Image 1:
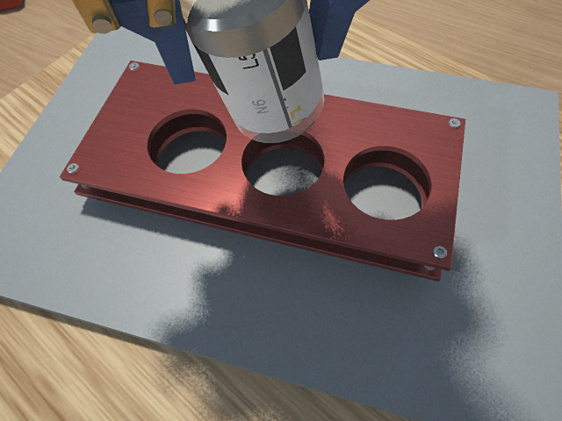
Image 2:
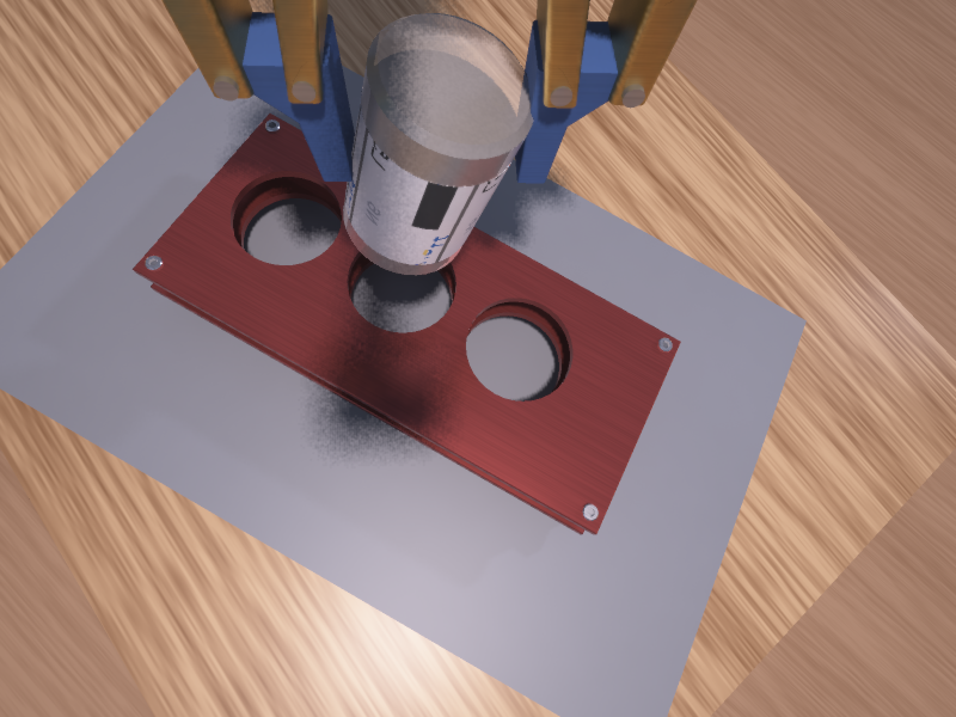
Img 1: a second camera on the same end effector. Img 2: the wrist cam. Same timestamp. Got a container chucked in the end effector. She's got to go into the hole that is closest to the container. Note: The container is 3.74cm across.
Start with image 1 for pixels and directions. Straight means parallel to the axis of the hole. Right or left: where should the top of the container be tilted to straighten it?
right
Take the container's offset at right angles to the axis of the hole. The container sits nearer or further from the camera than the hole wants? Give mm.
Nearer, 1.3 mm.
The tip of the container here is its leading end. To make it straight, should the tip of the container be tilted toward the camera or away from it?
The tip should be tilted 2.4° toward the camera.
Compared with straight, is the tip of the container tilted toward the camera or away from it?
The tip is tilted 2.4° away from the camera.
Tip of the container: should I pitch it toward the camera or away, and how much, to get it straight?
Toward, 2.4°
